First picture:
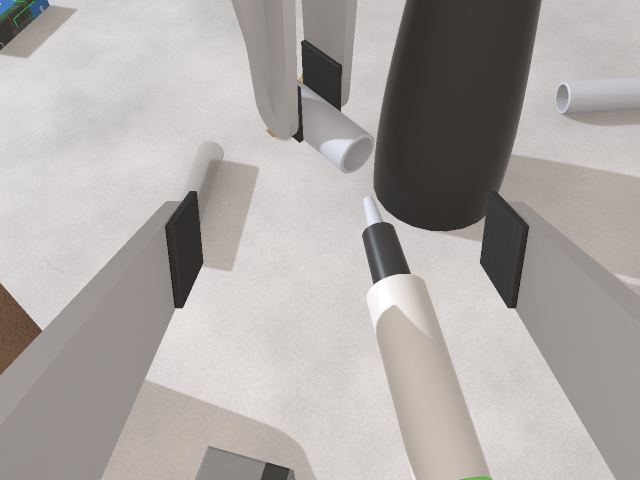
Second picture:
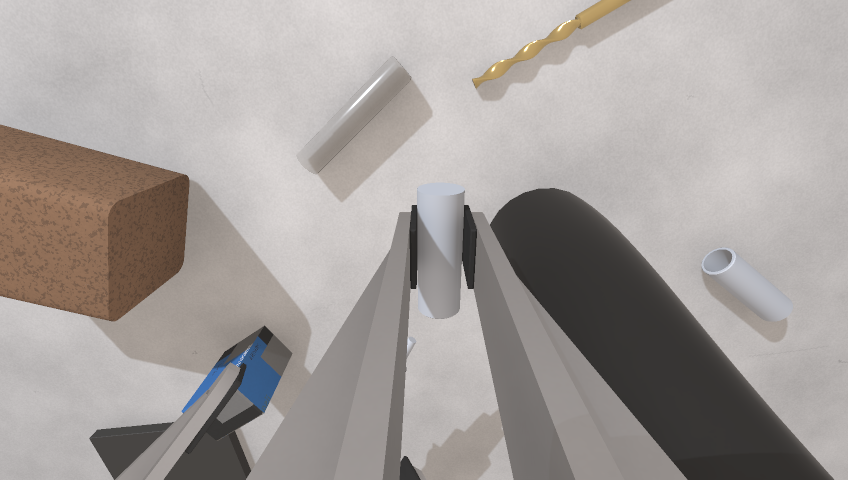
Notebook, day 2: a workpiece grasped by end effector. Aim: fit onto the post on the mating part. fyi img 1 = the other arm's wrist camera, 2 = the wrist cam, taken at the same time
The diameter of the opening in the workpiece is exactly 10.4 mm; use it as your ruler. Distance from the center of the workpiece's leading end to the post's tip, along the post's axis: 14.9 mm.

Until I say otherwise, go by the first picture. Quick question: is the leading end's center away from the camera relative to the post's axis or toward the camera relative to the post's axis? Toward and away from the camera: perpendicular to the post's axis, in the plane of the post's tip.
Toward
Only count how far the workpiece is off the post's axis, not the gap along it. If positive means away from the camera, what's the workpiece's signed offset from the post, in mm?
-1 mm
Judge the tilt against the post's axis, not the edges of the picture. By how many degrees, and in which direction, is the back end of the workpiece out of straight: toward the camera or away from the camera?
9°, toward the camera
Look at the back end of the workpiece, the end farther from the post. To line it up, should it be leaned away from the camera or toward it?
Away
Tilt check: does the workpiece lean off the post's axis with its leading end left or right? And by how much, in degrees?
29° right
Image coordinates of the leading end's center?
[358, 154]
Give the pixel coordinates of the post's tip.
[368, 199]
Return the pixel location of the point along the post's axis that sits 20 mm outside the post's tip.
[352, 146]
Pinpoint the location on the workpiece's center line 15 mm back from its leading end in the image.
[322, 126]
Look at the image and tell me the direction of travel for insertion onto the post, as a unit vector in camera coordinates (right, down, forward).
[0.17, 0.78, -0.60]
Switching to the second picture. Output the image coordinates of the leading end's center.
[438, 307]
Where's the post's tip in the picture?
[412, 339]
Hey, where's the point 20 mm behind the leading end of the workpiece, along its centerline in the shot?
[439, 246]
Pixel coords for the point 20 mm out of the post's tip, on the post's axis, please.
[446, 291]
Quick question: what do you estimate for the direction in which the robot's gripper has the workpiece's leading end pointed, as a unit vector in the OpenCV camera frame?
[0.00, 0.92, 0.39]
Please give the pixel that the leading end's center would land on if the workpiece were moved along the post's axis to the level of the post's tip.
[413, 343]
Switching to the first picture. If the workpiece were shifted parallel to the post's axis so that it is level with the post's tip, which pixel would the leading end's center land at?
[370, 195]
